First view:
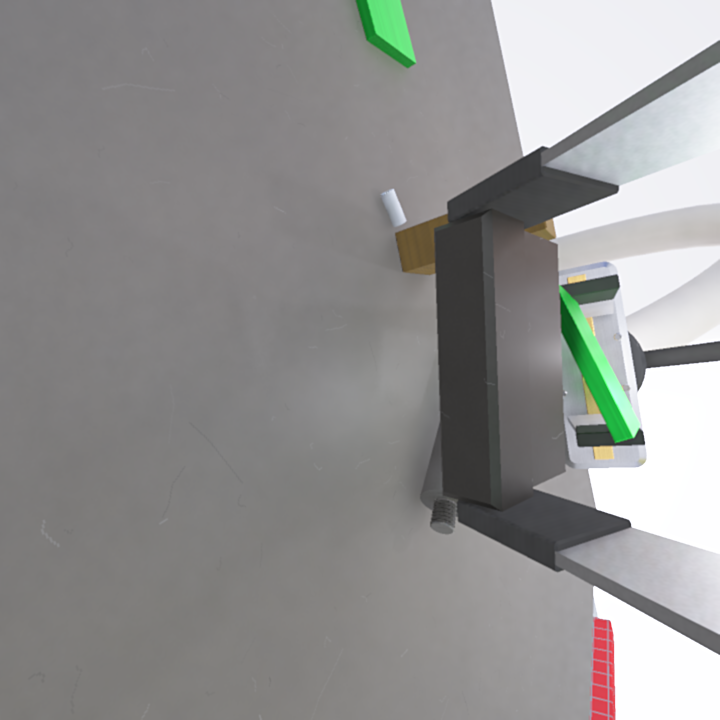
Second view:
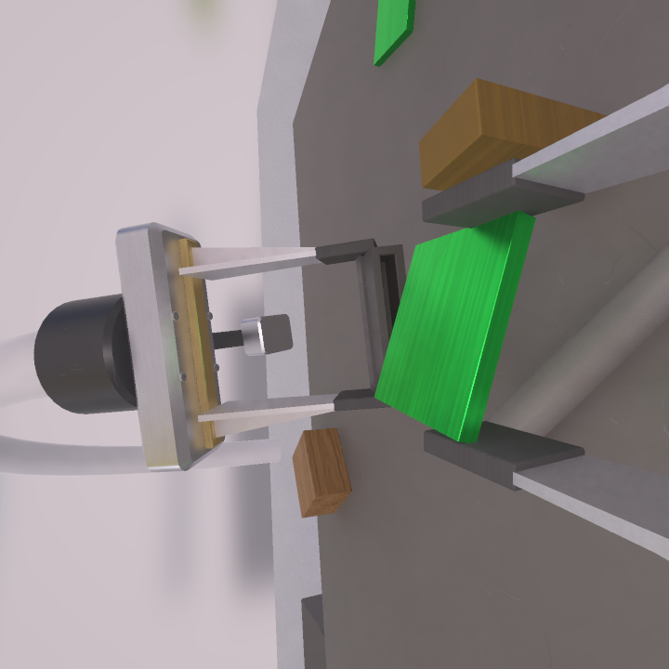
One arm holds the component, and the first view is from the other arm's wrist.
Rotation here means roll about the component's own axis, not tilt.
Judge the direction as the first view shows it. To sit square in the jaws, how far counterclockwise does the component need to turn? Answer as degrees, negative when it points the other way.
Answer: -16
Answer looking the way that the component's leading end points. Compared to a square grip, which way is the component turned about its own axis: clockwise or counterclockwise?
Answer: Clockwise
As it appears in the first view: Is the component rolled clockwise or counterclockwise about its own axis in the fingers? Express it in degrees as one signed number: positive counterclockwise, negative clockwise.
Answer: 16
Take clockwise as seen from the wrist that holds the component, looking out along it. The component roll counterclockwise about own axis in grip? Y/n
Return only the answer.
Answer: No
